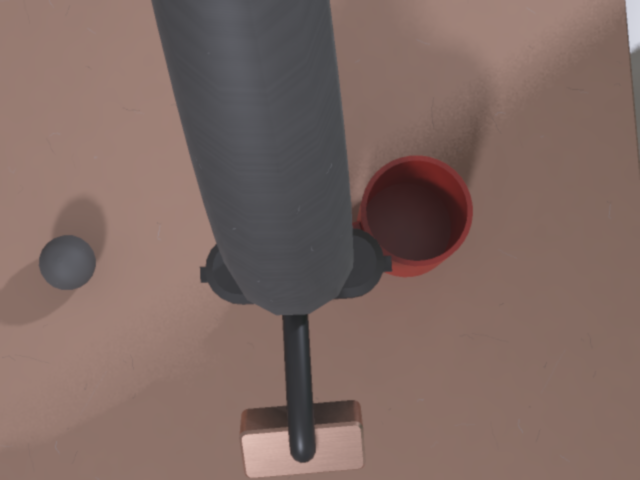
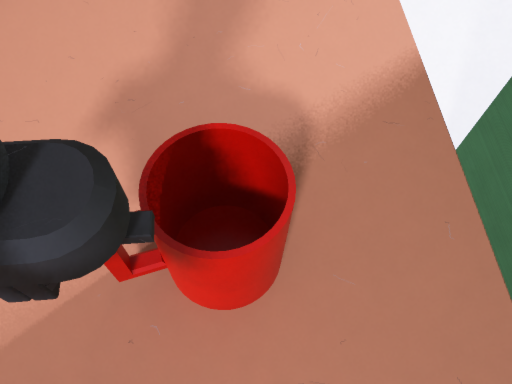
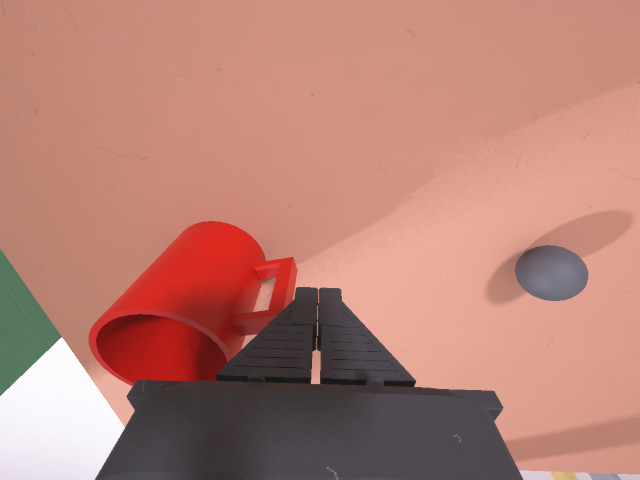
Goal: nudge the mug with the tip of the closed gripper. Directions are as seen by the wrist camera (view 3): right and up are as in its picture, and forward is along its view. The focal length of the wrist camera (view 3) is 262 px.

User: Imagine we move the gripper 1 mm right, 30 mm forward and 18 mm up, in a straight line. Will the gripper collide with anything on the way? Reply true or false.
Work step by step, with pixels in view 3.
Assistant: Path of the gripper's tip: (318, 300) to (319, 258)
Height above the table: 80 mm to 45 mm
Nothing is in the way.
Answer: false

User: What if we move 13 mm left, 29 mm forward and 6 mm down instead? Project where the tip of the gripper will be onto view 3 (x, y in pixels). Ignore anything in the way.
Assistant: (295, 299)
